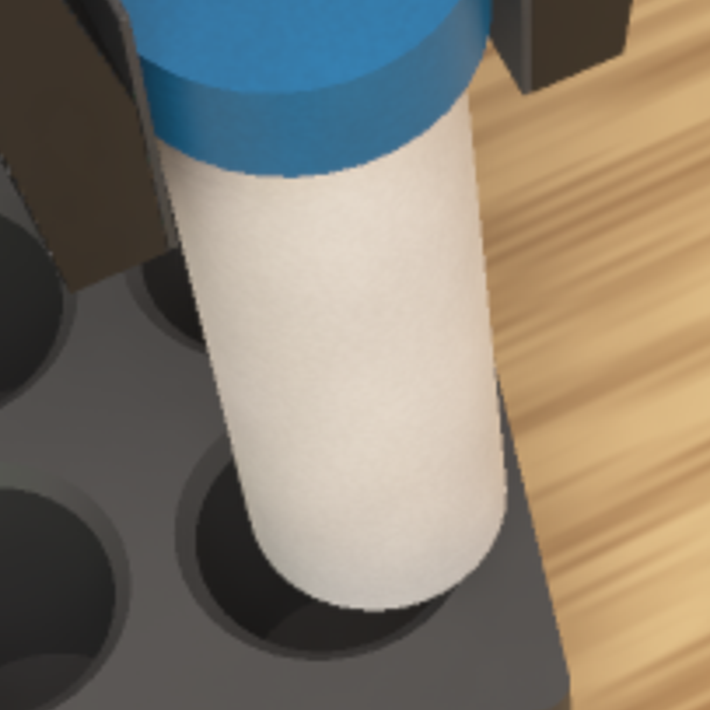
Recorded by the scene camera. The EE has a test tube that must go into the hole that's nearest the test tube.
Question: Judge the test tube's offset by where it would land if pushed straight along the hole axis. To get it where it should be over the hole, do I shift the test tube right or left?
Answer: left
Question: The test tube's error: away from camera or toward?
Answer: Away from the camera.
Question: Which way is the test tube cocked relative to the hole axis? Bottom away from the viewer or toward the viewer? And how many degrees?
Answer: 0°
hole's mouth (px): [324, 525]
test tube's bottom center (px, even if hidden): [378, 499]
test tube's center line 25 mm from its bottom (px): [358, 381]
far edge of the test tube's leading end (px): [359, 400]
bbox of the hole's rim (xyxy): [193, 412, 455, 643]
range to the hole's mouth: 36.2 cm
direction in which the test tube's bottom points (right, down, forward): [-0.01, 0.40, 0.91]
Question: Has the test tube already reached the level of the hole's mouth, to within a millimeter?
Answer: yes
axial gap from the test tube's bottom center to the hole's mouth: 0.2 mm
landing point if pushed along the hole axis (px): [378, 499]
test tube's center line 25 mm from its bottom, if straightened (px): [358, 381]
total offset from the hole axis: 6.5 mm
